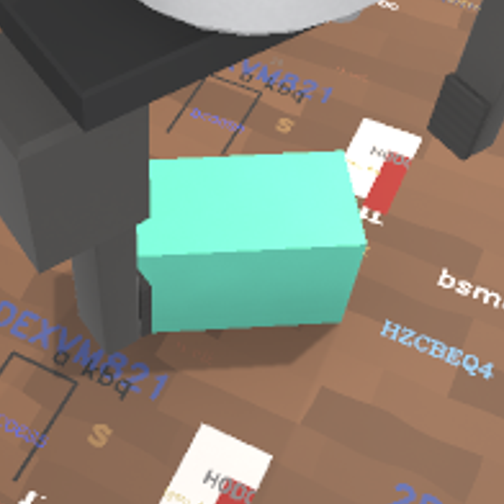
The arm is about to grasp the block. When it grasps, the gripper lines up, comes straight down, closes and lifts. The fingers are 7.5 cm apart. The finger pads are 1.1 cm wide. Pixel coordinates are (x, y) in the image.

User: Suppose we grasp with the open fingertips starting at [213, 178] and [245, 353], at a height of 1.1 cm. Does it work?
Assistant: Yes.
